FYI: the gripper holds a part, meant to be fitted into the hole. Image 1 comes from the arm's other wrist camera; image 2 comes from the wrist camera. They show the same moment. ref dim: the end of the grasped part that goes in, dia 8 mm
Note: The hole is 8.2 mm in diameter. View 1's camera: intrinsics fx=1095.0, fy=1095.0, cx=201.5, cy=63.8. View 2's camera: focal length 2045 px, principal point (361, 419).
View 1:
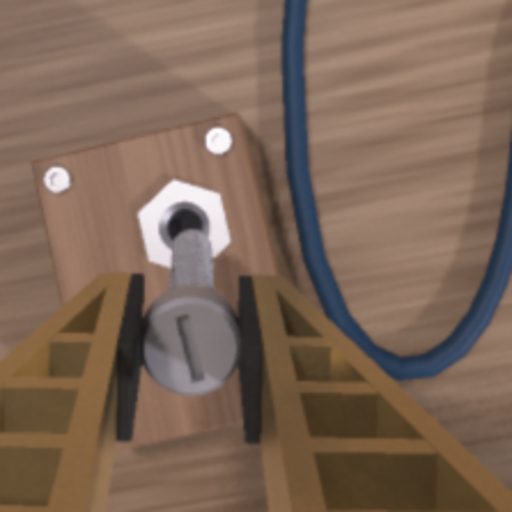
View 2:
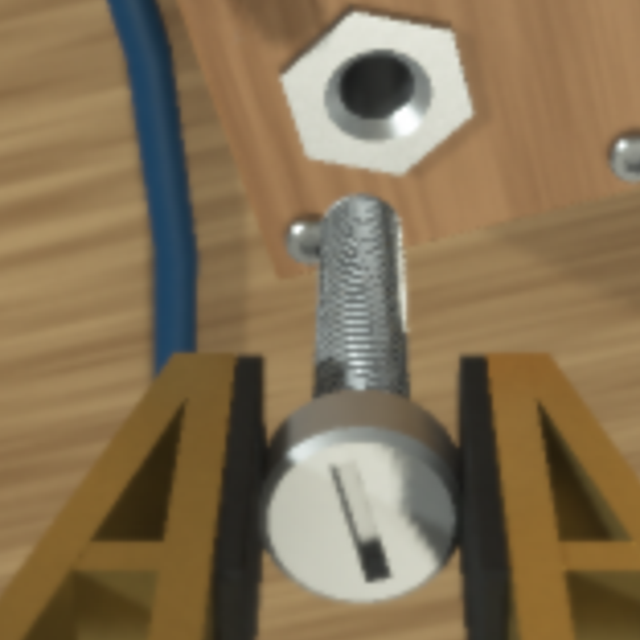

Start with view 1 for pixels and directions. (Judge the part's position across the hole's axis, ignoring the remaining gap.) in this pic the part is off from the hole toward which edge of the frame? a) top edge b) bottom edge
b
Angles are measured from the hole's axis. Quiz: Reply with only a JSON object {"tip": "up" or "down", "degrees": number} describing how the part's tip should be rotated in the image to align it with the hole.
{"tip": "down", "degrees": 13.2}
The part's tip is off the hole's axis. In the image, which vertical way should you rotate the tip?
Down
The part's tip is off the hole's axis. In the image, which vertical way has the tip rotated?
Up
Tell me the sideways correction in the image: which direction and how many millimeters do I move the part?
Left, 4.3 mm
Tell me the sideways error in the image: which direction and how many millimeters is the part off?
Right, 4.3 mm
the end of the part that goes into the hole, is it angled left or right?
left
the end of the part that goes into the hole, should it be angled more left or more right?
right
